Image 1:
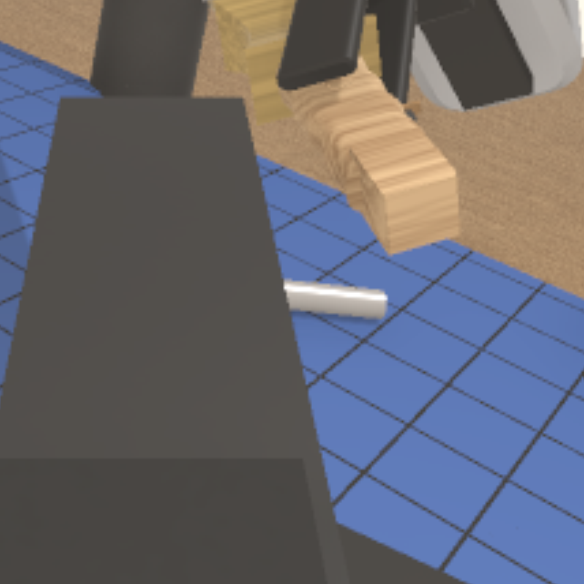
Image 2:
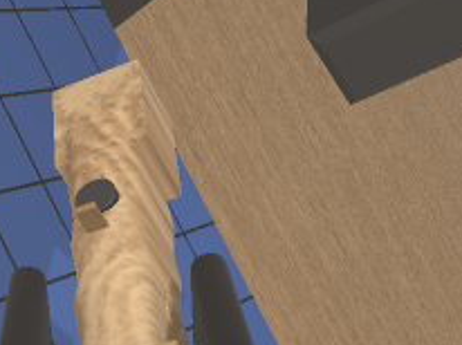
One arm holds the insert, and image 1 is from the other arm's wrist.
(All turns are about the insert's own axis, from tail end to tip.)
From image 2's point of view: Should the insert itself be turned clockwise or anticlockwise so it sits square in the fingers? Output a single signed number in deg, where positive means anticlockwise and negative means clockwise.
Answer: -20.3

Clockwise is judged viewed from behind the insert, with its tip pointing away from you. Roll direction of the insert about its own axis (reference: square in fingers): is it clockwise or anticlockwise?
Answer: Anticlockwise

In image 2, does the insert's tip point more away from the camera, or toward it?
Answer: Away

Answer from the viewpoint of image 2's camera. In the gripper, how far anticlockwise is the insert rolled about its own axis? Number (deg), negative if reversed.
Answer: 20.3
